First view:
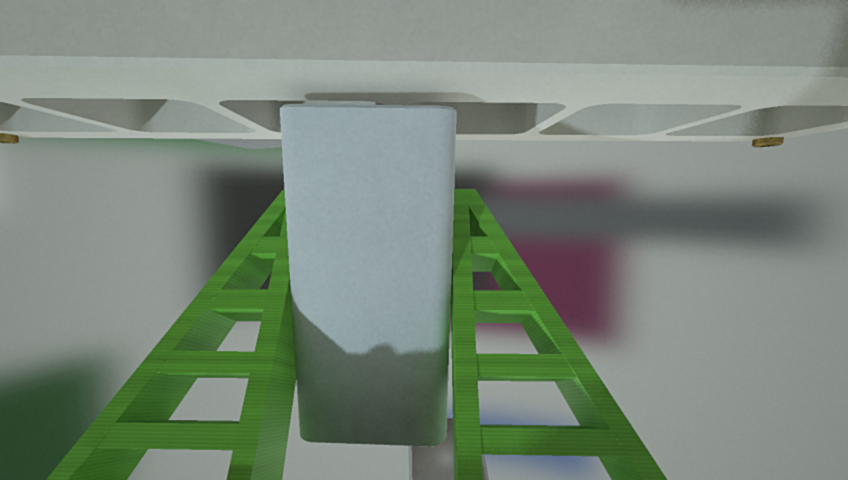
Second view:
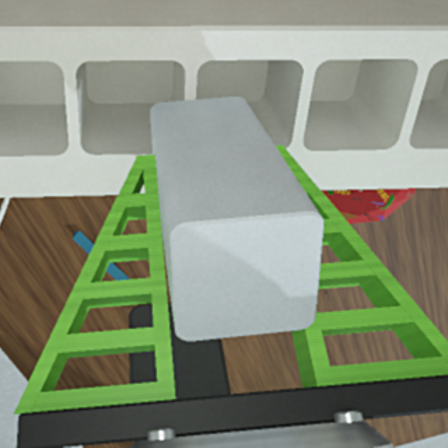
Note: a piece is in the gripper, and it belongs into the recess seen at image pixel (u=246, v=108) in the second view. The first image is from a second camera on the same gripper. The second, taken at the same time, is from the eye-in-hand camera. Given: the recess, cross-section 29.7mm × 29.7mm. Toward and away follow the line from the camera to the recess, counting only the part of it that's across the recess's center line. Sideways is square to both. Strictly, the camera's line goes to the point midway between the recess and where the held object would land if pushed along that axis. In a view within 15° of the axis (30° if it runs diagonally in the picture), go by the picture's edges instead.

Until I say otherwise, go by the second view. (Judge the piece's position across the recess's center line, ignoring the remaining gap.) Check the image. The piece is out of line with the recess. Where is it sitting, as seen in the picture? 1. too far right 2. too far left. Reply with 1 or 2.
2

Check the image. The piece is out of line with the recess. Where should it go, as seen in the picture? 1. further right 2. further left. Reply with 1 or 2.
1

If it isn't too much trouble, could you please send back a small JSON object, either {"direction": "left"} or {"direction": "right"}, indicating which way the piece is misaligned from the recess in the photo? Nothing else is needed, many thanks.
{"direction": "left"}

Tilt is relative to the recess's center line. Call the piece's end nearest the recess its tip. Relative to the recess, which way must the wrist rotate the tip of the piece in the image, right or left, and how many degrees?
Right, 2.6 degrees

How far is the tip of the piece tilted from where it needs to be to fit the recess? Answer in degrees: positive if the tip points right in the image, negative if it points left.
-2.6°

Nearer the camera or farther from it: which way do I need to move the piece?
Nearer the camera.

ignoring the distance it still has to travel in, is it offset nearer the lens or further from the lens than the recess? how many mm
further from the lens, 5 mm

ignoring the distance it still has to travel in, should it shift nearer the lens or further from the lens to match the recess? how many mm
nearer the lens, 5 mm

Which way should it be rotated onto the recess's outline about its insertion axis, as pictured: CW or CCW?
CW

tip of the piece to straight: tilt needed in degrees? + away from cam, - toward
-4.8°

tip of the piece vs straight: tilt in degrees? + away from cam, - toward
+4.8°

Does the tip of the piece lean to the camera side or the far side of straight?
It leans to the far side, by 4.8°.
